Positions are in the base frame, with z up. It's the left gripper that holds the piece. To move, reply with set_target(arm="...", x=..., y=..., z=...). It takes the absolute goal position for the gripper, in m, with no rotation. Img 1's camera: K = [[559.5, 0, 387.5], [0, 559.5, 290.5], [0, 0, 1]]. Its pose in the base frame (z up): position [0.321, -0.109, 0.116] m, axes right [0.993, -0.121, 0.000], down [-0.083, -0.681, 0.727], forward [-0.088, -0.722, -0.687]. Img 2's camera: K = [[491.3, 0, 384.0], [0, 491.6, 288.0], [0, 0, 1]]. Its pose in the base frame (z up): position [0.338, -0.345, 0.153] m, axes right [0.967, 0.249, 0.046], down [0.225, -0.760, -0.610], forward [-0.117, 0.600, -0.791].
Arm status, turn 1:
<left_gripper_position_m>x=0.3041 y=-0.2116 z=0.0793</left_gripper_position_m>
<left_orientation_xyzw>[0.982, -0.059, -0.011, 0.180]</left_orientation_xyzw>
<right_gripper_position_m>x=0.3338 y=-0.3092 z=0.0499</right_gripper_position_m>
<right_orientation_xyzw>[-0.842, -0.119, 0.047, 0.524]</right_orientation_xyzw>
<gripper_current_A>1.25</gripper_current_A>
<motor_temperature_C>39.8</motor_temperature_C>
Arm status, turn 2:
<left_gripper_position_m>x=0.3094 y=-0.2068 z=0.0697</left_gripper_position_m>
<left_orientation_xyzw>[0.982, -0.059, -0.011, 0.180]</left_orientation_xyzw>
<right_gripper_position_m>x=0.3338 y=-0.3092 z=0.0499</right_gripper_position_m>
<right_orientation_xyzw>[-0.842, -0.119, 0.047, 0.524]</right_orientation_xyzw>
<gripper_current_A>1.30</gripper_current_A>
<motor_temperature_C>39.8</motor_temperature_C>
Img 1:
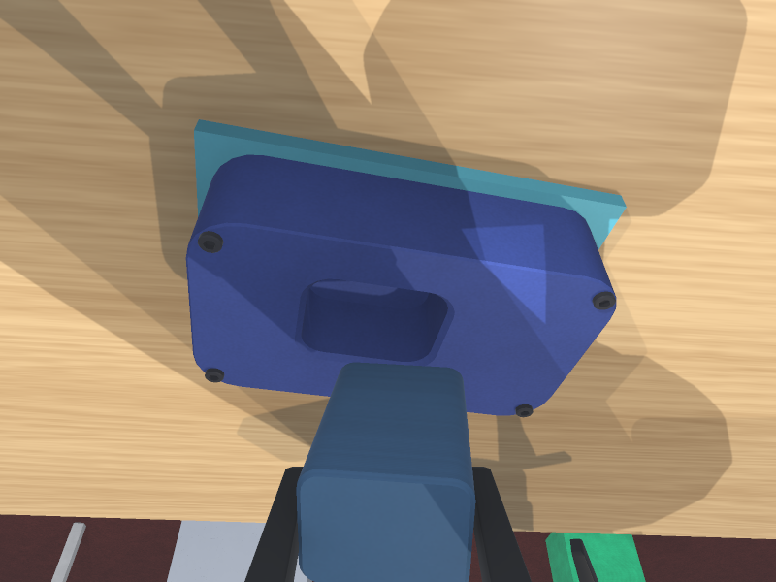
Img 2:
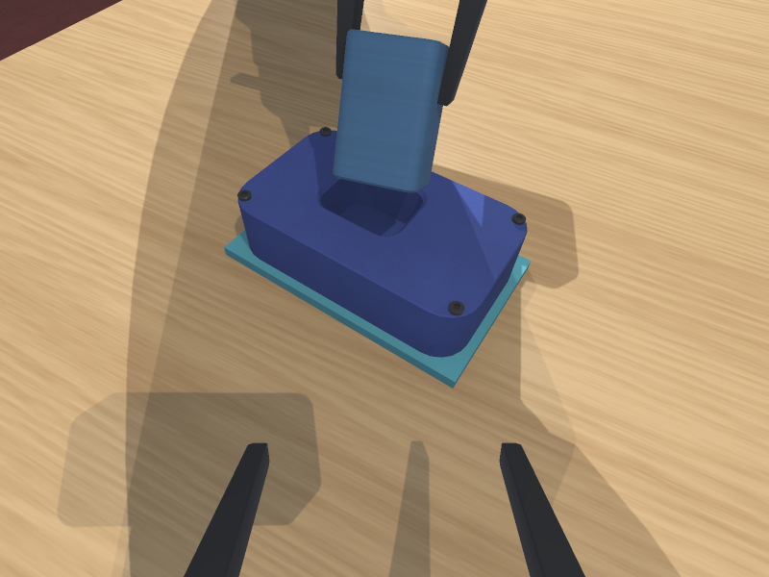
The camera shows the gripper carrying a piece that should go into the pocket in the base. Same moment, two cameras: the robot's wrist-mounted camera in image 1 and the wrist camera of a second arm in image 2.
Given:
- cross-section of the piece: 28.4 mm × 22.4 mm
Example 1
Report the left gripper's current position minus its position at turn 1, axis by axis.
x=0.0053 y=0.0048 z=-0.0096
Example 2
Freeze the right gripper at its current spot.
set_target(arm="right", x=0.3338, y=-0.3092, z=0.0499)
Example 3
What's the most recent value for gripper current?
1.30 A
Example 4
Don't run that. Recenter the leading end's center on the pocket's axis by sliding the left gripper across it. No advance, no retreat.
set_target(arm="left", x=0.3039, y=-0.1975, z=0.0697)
